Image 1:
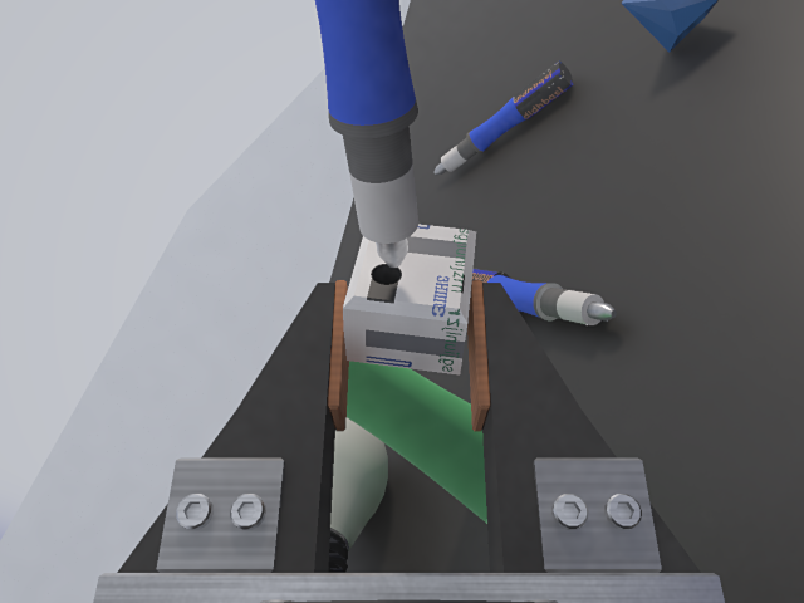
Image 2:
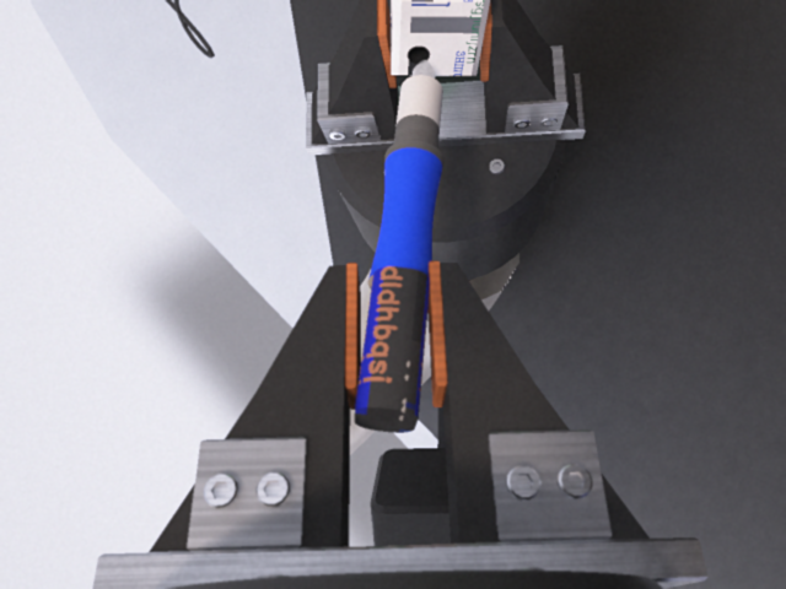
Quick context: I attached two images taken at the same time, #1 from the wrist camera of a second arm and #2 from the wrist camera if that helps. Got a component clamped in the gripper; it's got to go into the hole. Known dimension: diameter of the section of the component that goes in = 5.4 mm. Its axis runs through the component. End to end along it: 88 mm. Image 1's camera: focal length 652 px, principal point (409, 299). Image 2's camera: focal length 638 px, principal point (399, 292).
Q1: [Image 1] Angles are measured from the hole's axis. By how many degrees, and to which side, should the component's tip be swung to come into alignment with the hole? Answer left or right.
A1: 7 degrees, left
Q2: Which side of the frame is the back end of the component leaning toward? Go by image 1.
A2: Left
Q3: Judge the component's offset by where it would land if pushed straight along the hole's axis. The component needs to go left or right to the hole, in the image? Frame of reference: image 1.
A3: Left
